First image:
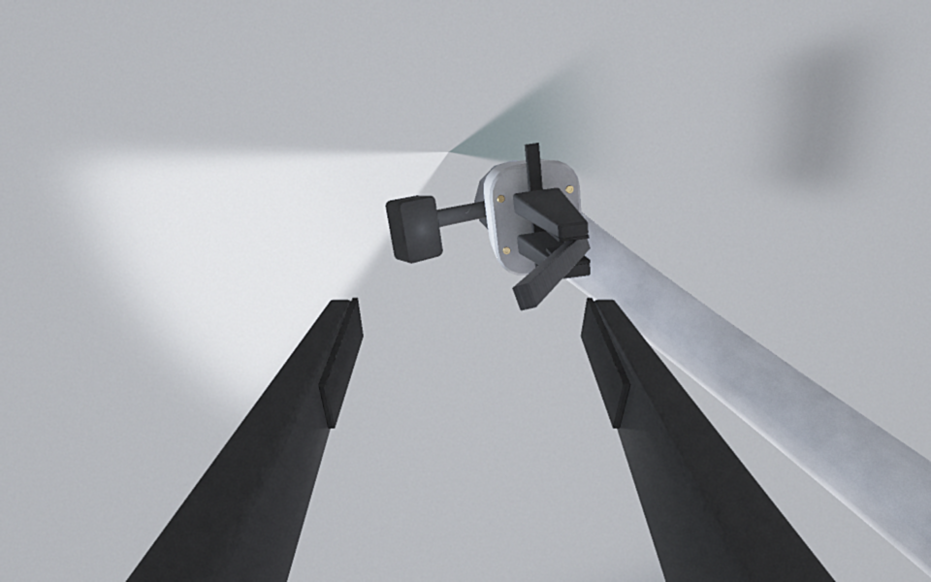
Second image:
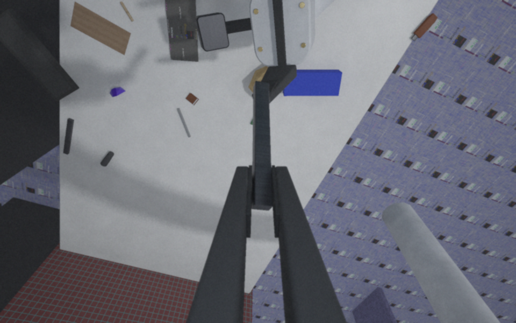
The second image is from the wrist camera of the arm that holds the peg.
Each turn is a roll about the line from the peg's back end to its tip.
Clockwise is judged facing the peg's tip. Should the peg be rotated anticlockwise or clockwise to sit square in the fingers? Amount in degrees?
Clockwise, 15 deg
